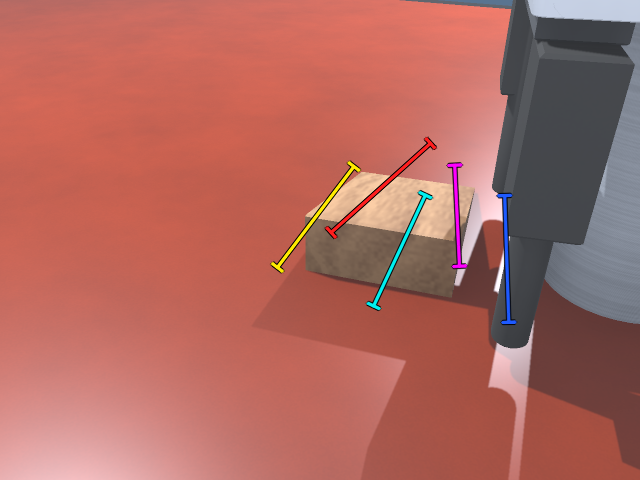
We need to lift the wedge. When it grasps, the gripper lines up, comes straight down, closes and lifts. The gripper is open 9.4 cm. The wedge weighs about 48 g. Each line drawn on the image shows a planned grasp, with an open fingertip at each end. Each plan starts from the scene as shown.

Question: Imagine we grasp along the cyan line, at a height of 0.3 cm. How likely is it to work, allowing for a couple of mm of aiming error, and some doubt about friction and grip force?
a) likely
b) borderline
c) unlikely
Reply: c

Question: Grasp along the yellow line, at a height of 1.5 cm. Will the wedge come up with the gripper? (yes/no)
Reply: no

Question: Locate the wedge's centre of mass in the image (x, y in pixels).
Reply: (395, 223)
